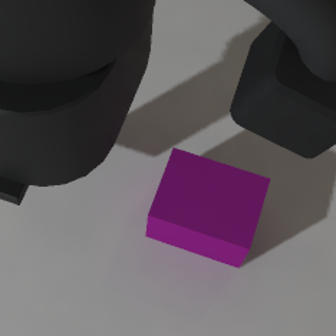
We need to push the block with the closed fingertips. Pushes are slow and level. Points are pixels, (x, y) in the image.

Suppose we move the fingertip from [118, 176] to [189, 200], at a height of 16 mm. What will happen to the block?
It slides along with almost no turn.
